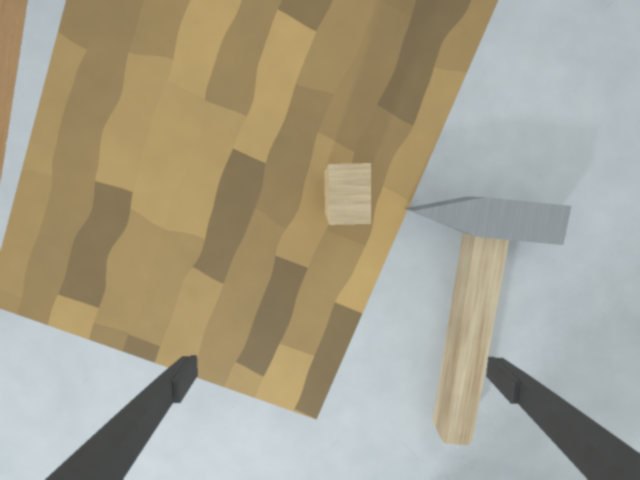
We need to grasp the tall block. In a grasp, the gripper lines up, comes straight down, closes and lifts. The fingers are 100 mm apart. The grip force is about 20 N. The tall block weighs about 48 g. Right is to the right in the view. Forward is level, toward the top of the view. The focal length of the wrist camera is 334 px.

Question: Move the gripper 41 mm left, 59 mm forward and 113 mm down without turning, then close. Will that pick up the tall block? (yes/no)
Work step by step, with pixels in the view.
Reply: Open fingertips: (190, 190) and (343, 191)
Their height above the table: 69 mm
Way in: a finger hits the tall block at (350, 198).
Answer: no
